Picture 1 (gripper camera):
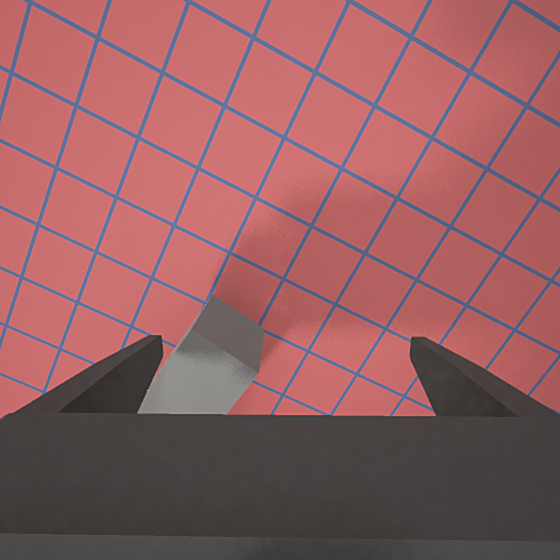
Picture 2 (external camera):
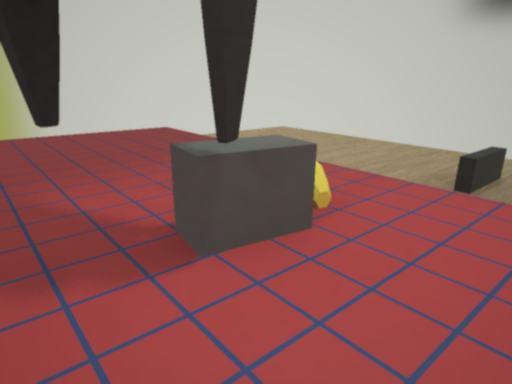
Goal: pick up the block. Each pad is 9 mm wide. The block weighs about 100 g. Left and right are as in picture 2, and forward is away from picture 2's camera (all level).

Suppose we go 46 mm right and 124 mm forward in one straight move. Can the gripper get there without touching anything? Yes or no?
Yes
